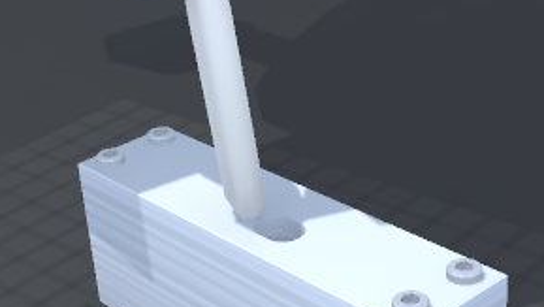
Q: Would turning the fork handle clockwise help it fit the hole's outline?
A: No.
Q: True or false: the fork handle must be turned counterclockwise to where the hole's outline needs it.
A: True
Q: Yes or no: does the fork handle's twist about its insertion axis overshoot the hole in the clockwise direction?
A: Yes
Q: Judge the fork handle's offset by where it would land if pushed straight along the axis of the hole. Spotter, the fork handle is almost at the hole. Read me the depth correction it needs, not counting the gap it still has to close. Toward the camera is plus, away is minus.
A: +7 mm
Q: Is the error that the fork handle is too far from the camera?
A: Yes
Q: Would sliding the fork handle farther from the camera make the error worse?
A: Yes
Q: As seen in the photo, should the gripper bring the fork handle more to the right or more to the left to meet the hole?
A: It should bring it more to the right.
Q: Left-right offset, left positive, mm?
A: 6 mm
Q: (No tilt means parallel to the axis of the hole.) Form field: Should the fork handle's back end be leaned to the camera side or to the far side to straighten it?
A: The back end should be leaned 3° to the far side.
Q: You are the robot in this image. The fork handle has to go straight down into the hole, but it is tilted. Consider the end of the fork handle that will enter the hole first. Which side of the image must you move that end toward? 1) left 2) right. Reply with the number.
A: 1
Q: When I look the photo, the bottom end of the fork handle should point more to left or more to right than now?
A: left
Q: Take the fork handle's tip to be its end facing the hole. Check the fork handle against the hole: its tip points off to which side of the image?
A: Right
